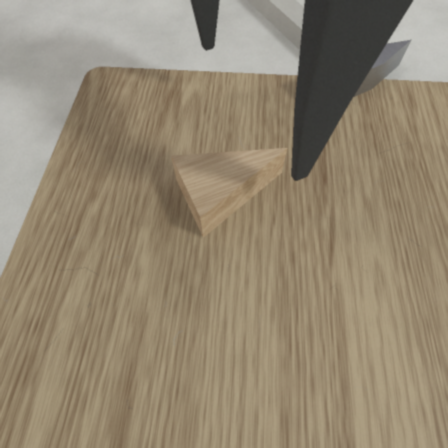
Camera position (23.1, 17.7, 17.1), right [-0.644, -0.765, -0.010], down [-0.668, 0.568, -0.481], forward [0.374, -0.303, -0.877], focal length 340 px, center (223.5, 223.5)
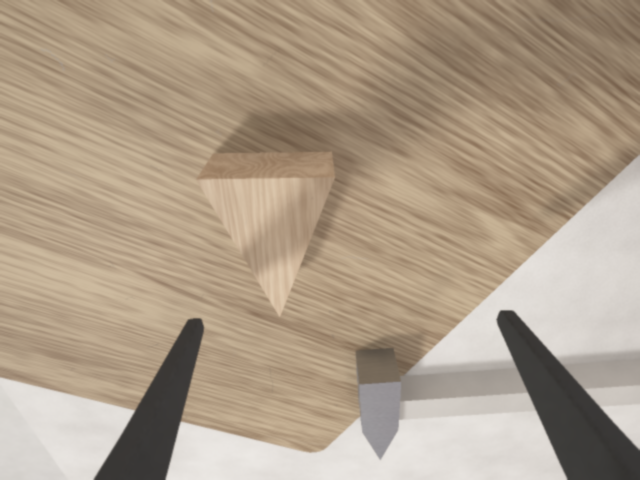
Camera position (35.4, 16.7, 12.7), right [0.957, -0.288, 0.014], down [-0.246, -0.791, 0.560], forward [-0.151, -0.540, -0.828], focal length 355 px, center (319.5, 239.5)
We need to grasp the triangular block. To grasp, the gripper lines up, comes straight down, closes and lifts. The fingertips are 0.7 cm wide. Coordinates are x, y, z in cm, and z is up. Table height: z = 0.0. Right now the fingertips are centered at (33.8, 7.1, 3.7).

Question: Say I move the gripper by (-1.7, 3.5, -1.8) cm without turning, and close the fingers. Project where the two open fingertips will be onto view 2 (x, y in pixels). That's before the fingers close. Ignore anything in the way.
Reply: (128, 230) and (426, 222)

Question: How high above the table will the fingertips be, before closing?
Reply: 1.8 cm

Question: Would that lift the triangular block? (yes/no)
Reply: yes

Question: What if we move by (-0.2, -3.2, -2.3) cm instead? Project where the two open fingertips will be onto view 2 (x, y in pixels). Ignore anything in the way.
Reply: (243, 331) and (471, 325)

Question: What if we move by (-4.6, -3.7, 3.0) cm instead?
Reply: (117, 477) and (406, 469)

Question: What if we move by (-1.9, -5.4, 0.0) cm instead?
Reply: (219, 411) and (455, 405)
